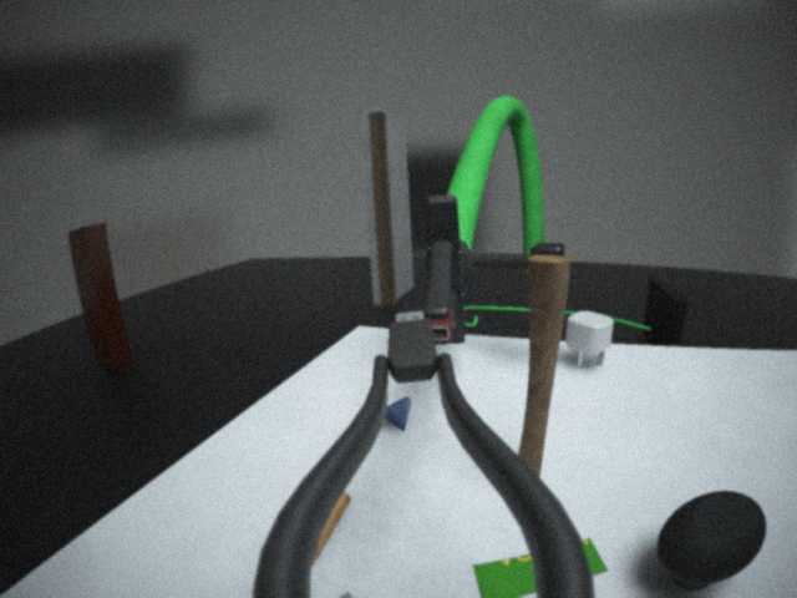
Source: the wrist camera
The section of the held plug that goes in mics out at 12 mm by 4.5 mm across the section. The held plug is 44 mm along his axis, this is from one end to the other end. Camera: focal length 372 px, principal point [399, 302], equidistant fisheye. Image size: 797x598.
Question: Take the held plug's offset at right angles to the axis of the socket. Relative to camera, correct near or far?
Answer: Far
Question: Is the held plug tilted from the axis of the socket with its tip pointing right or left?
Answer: left
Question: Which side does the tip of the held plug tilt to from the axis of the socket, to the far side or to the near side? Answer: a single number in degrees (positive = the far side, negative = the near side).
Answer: -5
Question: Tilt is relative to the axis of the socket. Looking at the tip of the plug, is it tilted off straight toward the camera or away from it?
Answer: Toward
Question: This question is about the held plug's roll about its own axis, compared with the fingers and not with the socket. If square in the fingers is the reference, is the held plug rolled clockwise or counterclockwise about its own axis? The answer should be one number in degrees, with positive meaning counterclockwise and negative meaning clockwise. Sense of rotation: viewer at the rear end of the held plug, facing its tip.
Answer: 5
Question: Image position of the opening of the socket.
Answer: [433, 333]
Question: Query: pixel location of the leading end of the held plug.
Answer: [410, 316]
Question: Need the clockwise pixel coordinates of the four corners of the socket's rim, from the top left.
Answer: [419, 328], [447, 327], [447, 338], [420, 339]
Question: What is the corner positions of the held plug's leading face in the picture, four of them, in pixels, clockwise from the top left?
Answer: [396, 313], [422, 310], [423, 319], [397, 322]
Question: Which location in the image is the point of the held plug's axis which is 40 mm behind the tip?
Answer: [413, 366]
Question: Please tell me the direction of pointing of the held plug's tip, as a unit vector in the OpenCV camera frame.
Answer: [0.00, -0.41, 0.91]
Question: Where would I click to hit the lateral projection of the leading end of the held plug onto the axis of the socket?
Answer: [433, 336]
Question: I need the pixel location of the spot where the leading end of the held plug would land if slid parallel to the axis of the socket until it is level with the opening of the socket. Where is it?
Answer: [410, 314]
